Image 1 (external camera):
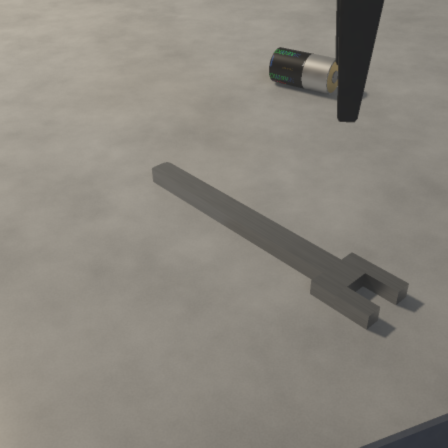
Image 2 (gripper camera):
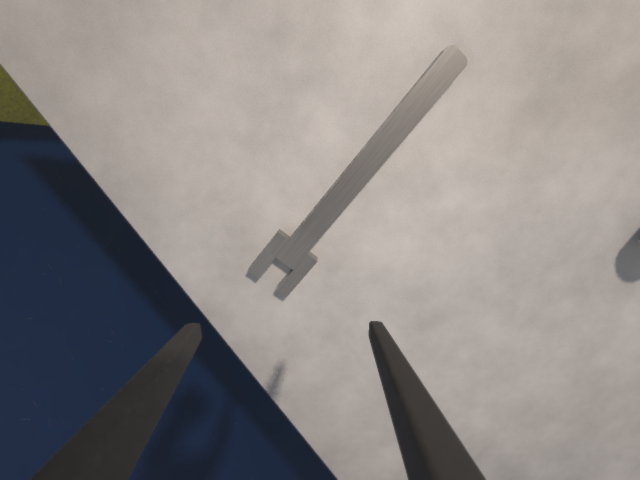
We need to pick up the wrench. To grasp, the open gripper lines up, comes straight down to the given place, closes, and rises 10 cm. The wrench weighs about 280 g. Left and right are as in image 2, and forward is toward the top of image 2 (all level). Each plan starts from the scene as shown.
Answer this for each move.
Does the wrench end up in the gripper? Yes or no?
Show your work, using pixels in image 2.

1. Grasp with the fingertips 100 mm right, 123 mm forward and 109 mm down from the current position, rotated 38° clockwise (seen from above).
Open fingertips: (422, 10) and (490, 84)
Their height above the table: 4 mm
Way in: clear.
The fingers overlap it by 5 mm from their tips.
They meet a corner or a slope.
That's too steep for friction to hold.
Answer: No

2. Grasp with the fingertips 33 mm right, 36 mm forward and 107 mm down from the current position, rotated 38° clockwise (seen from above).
Open fingertips: (309, 162) and (377, 218)
Their height above the table: 6 mm
Way in: clear.
The fingers overlap it by 4 mm from their tips.
Width at the pads: 15 mm
Once gripped, the pads press on it head-on.
Weight: about 280 g
Center of mass: (343, 190), 0 mm horizontally from the middle of where it's gripped
The pads can hold that.
Answer: Yes

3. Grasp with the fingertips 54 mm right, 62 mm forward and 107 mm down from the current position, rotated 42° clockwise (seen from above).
Open fingertips: (344, 117) and (408, 183)
Their height above the table: 6 mm
Way in: clear.
The fingers overlap it by 3 mm from their tips.
Width at the pads: 16 mm
Once gripped, the pads press on it head-on.
Weight: about 280 g
Center of mass: (343, 190), 34 mm horizontally from the middle of where it's gripped
The pads can hold that.
Answer: Yes

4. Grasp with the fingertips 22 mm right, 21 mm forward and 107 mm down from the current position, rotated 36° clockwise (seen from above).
Open fingertips: (292, 185) and (362, 236)
Their height above the table: 6 mm
Way in: clear.
The fingers overlap it by 3 mm from their tips.
Width at the pads: 16 mm
Once gripped, the pads press on it head-on.
Weight: about 280 g
Center of mass: (343, 190), 18 mm horizontally from the middle of where it's gripped
The pads can hold that.
Answer: Yes

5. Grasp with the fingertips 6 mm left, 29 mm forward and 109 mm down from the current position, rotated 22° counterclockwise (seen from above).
Open fingertips: (249, 217) and (330, 184)
Their height above the table: 4 mm
Way in: a finger hits the wrench at (333, 189).
Answer: No
